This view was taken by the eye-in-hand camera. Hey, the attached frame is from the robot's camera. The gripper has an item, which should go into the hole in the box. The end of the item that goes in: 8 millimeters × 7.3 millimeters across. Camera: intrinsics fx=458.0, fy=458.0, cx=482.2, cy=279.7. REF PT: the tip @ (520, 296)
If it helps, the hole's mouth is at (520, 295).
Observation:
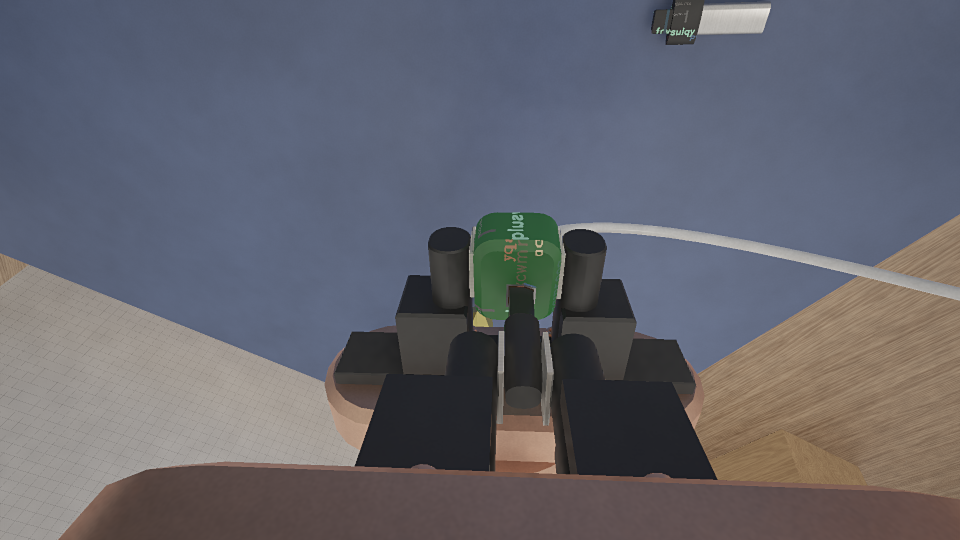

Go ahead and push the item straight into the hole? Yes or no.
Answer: Yes. It's lined up and straight, so guide it straight in.
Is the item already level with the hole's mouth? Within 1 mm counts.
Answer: yes
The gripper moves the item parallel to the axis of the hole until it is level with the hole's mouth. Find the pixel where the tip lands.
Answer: (520, 295)
